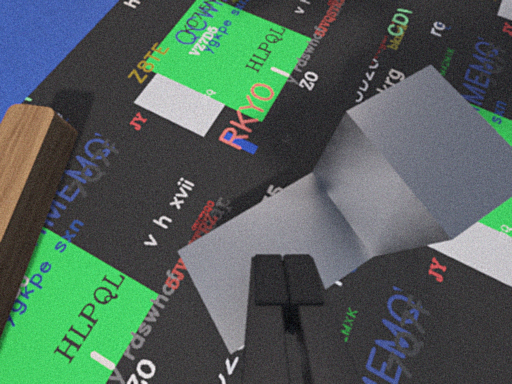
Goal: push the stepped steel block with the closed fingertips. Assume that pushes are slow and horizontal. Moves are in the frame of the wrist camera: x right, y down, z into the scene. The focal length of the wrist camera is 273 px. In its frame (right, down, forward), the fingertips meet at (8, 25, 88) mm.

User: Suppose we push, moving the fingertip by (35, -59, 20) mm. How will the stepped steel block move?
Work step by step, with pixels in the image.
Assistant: The push goes from (281, 269) to (364, 107).
In the image, it goes mostly up.
The center of mass is at (349, 206). Projected to the push's height, it's at (375, 186).
The push's line passes left of the center of mass.
Pushing up, left of the center of mass, turns it clockwise.
Answer: It slides, and turns clockwise by about 20° (seen from above).
